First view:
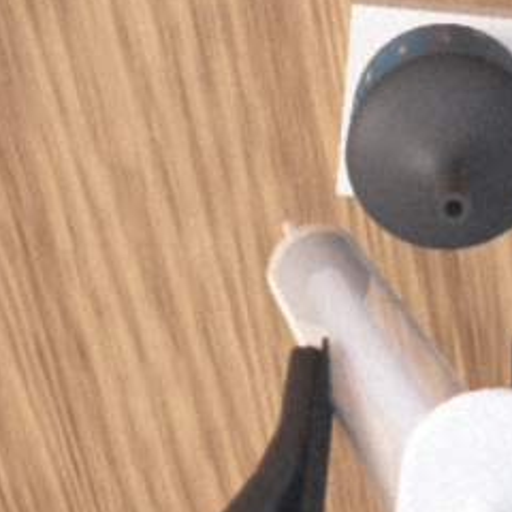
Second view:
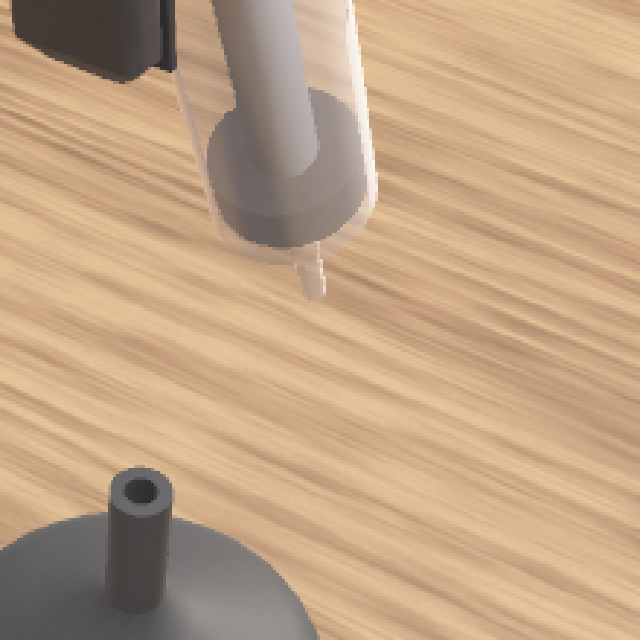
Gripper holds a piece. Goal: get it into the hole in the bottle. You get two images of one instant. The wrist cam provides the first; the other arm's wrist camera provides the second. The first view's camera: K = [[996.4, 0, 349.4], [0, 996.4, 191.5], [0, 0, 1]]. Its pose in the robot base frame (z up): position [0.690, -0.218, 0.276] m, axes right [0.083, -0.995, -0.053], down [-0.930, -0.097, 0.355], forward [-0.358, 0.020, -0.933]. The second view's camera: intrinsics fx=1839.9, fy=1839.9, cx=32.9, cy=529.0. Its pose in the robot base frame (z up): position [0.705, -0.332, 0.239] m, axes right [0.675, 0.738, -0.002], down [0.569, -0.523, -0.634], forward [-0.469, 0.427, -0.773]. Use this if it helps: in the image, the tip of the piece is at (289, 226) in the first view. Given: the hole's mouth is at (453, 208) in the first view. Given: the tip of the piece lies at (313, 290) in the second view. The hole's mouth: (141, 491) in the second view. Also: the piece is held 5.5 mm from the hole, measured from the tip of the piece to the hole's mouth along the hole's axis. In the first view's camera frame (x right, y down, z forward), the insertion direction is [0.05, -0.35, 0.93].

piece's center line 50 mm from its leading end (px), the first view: (365, 348)
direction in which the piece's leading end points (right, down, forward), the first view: [-0.29, -0.35, 0.89]
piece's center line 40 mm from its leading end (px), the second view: (267, 75)
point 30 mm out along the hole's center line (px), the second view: (154, 290)
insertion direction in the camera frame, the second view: [0.00, 0.63, 0.77]
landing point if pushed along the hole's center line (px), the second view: (307, 324)
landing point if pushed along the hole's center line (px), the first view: (292, 216)
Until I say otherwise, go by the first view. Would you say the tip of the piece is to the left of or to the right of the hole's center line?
left
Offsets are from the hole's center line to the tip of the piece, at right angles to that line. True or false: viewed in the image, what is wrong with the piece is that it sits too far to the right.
False
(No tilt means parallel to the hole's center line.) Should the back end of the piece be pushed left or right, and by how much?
Left, 20°
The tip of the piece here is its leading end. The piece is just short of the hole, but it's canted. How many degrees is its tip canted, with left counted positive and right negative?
+20°
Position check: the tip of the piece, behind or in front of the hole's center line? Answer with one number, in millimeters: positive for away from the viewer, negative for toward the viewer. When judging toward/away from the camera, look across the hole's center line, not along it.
4.7
